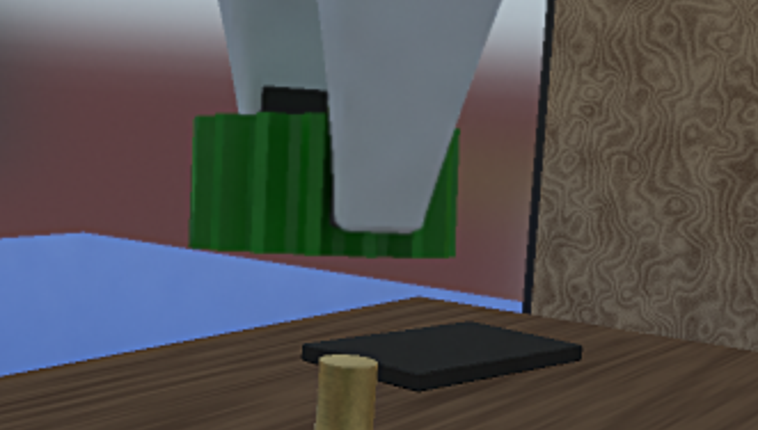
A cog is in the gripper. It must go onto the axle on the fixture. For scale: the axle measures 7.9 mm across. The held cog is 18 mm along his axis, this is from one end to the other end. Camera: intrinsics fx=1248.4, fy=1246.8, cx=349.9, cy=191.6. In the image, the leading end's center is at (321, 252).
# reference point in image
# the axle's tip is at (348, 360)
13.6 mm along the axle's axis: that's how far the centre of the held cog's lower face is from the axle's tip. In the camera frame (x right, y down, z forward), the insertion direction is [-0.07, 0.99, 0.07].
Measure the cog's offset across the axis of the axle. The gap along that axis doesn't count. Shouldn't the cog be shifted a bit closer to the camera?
Yes
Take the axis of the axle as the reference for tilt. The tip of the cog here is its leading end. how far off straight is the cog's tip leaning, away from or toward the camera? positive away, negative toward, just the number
-6°
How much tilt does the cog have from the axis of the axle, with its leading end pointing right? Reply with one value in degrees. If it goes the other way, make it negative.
2
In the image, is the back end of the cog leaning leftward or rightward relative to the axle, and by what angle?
Leftward, 2°
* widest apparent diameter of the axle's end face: 58 px
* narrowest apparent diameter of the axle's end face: 12 px
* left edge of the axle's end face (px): (319, 359)
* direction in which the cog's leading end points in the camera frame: [-0.04, 1.00, -0.02]
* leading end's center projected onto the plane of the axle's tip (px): (315, 347)
